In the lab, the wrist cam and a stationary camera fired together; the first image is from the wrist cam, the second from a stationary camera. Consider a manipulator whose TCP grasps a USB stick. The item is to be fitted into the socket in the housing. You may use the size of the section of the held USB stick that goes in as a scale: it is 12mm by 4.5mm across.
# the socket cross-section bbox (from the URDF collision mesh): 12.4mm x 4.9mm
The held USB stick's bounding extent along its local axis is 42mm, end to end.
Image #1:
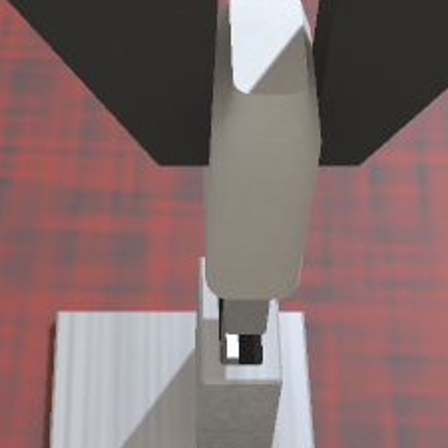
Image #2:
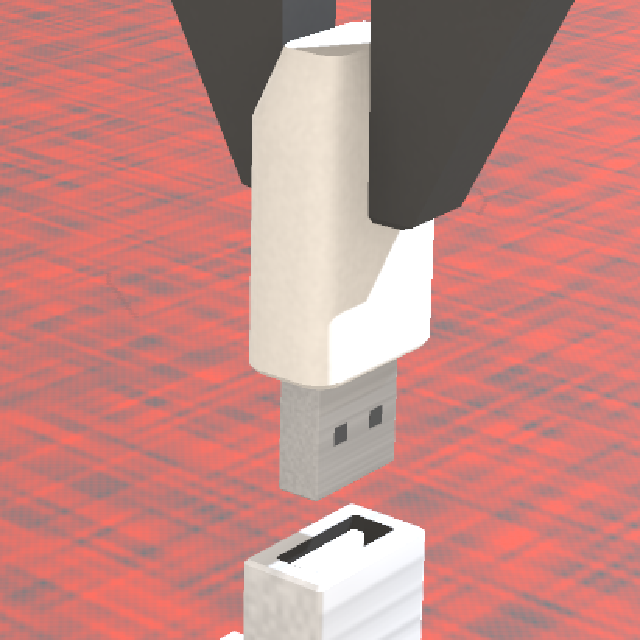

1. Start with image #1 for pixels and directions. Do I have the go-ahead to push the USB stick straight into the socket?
Yes. It's lined up and straight, so guide it straight in.
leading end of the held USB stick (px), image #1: (243, 287)
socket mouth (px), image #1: (239, 316)
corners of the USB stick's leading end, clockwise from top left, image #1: (221, 241), (260, 241), (266, 335), (224, 335)
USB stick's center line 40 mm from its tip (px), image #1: (266, 52)
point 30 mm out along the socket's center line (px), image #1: (254, 164)
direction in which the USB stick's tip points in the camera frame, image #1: [0.00, 0.62, 0.79]
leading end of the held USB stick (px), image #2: (336, 475)
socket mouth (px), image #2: (336, 543)
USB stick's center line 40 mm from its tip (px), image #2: (348, 56)
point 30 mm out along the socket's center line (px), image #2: (344, 239)
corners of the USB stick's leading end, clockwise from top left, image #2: (277, 489), (356, 449), (395, 462), (316, 503)
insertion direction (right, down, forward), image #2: [0.00, 0.94, 0.34]
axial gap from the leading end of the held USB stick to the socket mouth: 7.0 mm
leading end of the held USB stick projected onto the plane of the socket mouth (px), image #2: (335, 543)
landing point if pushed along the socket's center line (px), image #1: (240, 318)
